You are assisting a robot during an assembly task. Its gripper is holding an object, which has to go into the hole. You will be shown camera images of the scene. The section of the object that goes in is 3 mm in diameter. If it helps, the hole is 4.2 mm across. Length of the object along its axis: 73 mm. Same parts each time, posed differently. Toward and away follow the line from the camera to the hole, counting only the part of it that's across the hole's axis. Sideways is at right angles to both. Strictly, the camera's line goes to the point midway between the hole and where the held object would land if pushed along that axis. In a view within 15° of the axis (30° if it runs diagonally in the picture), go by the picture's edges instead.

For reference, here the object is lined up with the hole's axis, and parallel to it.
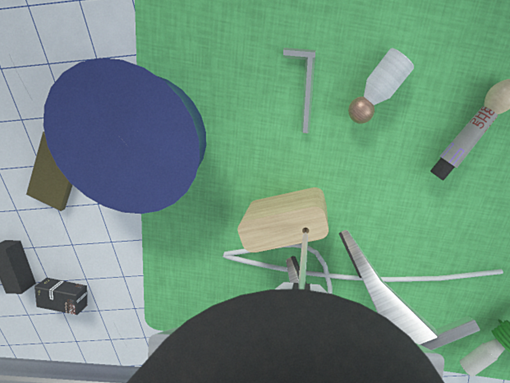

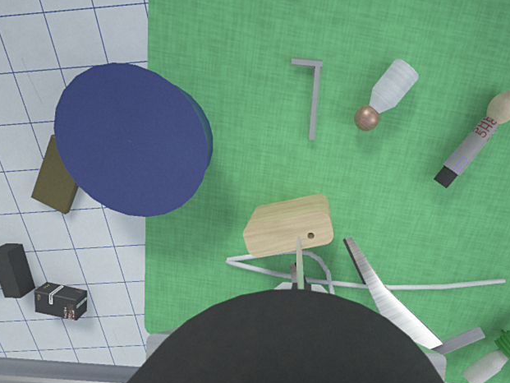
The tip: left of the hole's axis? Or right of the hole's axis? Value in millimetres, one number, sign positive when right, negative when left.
-7

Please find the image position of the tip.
(298, 235)

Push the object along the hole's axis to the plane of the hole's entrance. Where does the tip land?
(298, 234)

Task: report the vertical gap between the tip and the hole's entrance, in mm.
2 mm

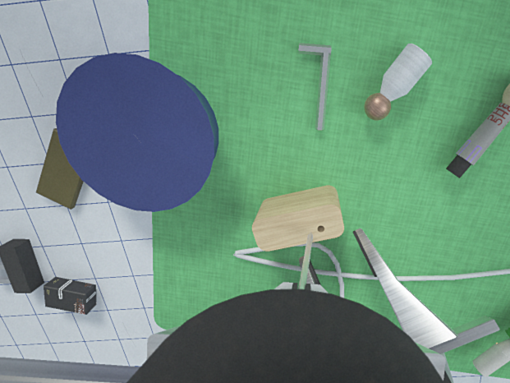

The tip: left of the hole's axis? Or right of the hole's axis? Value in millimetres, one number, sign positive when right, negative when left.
-6

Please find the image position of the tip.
(311, 232)

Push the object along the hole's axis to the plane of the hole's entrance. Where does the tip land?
(311, 232)

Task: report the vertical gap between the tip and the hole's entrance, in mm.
0 mm

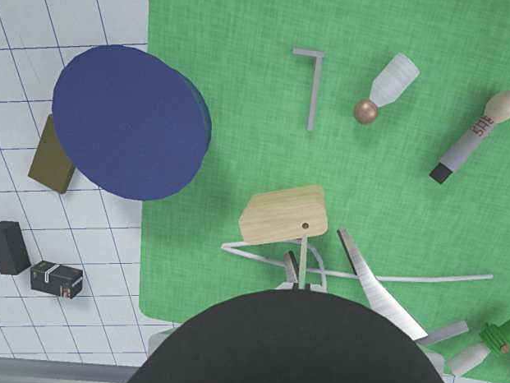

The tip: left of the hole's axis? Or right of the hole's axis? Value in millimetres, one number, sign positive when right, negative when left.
0

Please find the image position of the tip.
(304, 233)

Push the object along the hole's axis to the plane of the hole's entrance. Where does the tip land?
(305, 228)

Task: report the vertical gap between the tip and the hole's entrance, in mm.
7 mm

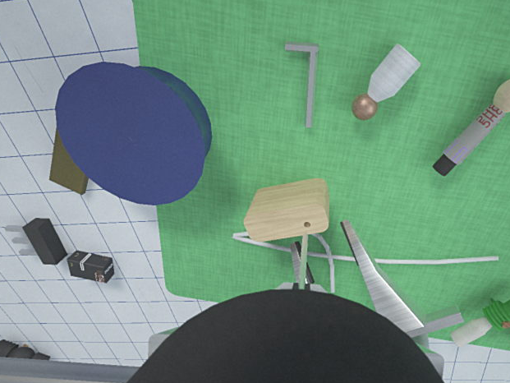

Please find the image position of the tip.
(305, 232)

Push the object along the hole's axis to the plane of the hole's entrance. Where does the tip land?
(307, 219)

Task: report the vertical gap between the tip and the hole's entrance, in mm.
13 mm

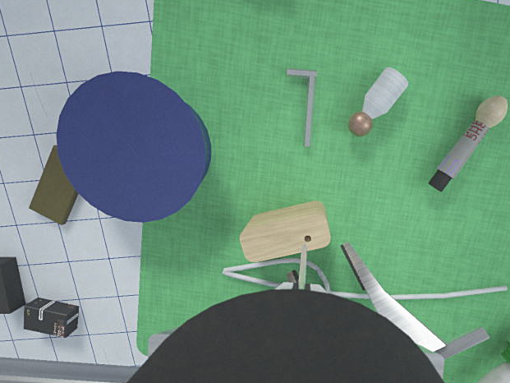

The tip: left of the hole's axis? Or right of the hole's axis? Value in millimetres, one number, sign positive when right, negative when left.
-2

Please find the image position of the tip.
(304, 244)

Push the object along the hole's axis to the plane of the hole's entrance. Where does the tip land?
(304, 244)

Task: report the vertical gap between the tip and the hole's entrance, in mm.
0 mm

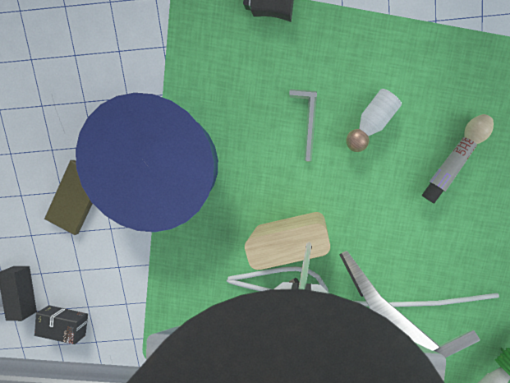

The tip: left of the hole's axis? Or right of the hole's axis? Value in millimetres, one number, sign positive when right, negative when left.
0

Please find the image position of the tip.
(309, 241)

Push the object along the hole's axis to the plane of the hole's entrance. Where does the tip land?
(309, 236)

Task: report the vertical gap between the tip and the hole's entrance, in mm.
11 mm

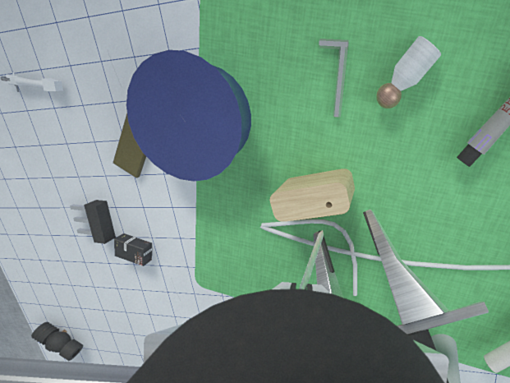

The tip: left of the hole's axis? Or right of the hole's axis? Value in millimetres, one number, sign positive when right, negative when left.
3

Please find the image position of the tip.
(322, 230)

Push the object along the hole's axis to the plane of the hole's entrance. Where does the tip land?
(329, 213)

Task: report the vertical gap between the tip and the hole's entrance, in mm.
26 mm
